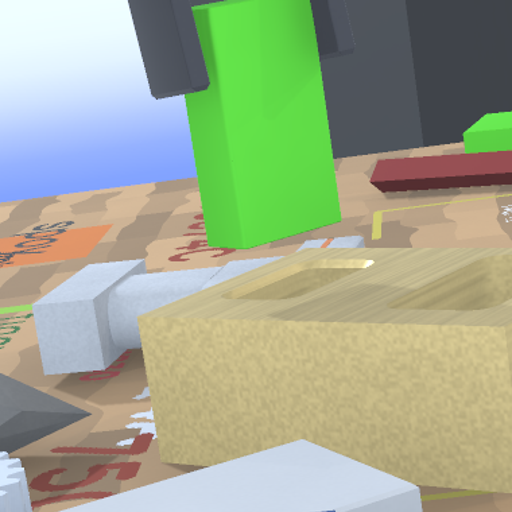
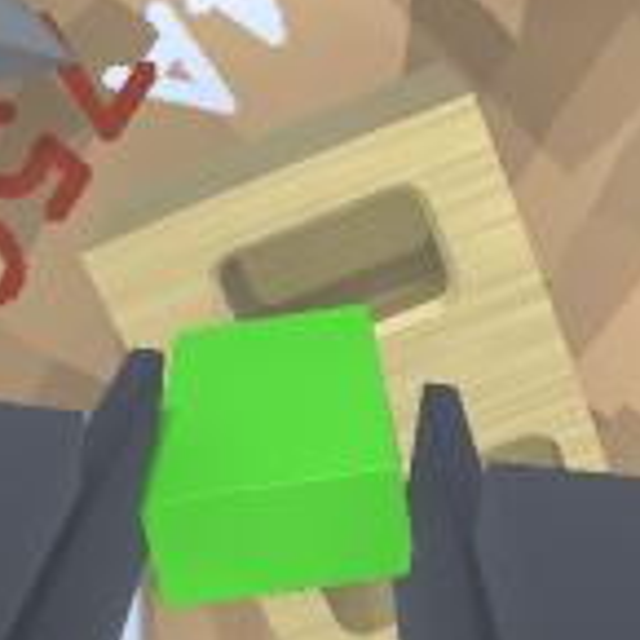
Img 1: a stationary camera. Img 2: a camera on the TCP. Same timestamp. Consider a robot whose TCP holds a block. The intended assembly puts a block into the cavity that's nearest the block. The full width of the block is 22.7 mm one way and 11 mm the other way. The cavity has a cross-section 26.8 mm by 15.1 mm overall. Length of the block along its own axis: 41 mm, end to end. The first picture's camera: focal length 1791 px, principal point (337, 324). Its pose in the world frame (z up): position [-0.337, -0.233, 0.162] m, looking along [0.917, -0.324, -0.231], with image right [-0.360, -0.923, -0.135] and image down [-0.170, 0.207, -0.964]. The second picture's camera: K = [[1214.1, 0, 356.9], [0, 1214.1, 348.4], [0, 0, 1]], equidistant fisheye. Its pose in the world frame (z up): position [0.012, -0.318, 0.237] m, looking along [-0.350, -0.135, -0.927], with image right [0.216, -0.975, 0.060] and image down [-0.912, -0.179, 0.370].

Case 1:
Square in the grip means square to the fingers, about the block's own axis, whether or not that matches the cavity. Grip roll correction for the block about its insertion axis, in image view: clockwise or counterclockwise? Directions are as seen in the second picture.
clockwise
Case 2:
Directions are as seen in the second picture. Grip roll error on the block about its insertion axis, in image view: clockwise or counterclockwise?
counterclockwise
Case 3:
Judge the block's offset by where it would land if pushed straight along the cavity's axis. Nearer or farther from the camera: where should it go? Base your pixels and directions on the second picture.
nearer
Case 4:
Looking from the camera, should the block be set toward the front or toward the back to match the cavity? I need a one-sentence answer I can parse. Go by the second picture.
It should be set toward the front.
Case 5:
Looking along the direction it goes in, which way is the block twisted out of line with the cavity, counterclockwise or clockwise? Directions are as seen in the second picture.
It's twisted 14° clockwise out of line.
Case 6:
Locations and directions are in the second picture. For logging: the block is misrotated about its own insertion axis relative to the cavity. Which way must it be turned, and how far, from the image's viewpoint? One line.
counterclockwise 14 degrees
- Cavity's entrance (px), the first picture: (298, 278)
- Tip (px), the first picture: (275, 233)
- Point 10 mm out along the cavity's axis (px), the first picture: (291, 225)
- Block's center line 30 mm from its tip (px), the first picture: (250, 63)
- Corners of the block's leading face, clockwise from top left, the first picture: (206, 246), (303, 218), (343, 220), (245, 250)
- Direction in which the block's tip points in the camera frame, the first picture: [0.14, 0.96, 0.23]
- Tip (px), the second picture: (278, 361)
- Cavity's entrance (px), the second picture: (334, 282)
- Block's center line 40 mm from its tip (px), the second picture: (279, 535)
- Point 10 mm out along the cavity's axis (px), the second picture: (338, 309)
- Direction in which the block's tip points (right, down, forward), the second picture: [-0.06, -0.37, 0.93]
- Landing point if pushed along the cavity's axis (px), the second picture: (278, 329)
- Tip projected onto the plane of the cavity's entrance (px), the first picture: (284, 291)
